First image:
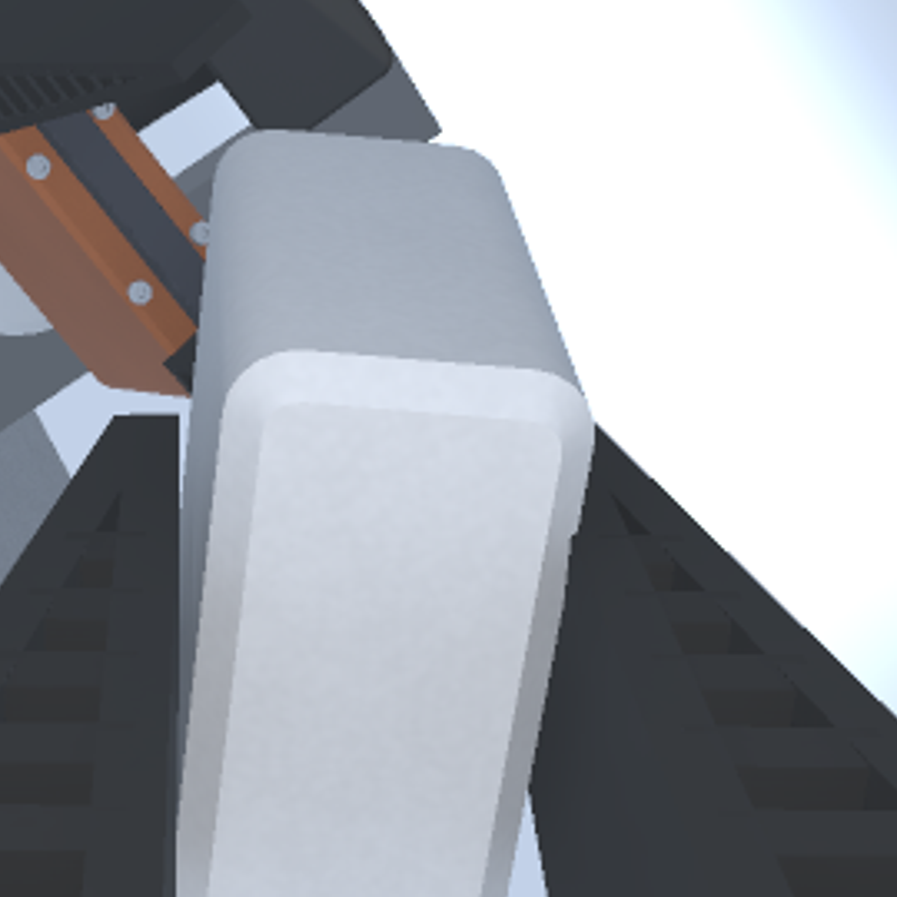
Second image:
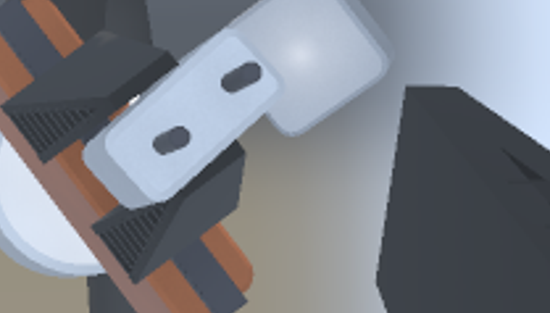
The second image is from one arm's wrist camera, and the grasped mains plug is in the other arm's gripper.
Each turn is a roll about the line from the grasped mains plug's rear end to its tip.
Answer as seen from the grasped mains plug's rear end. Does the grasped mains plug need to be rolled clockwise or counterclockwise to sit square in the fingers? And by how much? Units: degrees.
Counterclockwise, 5°
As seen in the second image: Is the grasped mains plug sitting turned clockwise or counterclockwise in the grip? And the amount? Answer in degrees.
Counterclockwise, 5°
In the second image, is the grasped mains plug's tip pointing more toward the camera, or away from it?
Toward
